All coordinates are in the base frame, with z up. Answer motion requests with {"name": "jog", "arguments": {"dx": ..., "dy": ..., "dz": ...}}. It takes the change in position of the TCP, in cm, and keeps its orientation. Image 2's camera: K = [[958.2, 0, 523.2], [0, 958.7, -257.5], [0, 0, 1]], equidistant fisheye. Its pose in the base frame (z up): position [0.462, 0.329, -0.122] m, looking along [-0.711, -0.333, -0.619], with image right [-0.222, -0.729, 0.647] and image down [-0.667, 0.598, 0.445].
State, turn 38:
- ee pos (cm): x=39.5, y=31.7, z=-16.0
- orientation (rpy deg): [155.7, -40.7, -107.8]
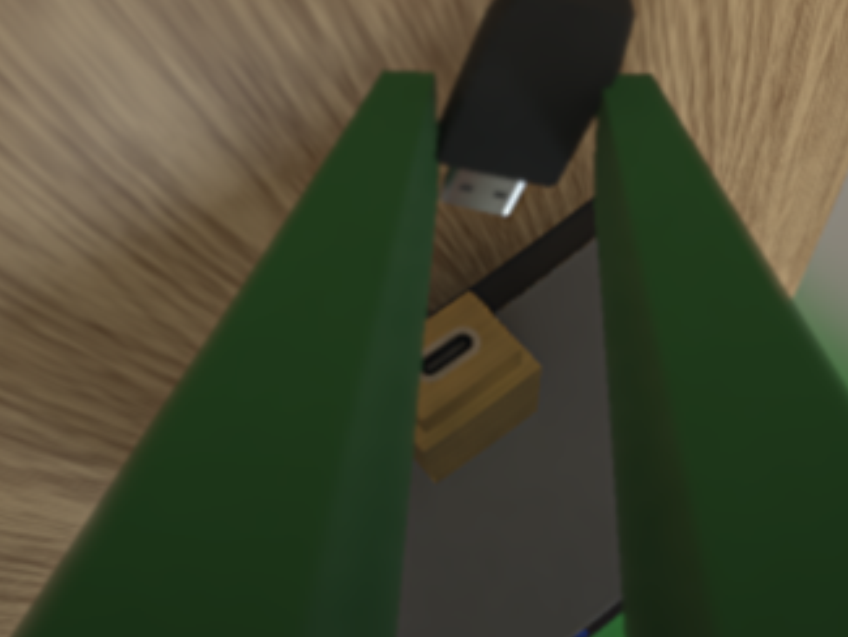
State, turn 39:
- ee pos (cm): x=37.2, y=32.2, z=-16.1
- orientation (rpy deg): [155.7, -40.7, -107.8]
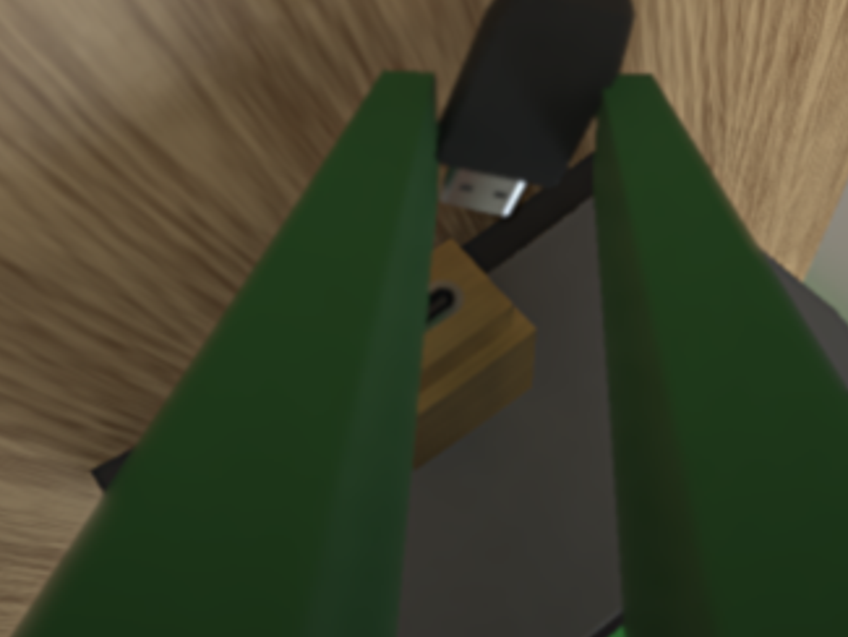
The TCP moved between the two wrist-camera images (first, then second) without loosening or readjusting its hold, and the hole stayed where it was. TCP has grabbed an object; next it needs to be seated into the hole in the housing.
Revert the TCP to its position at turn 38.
{"name": "jog", "arguments": {"dx": 2.3, "dy": -0.5, "dz": 0.1}}
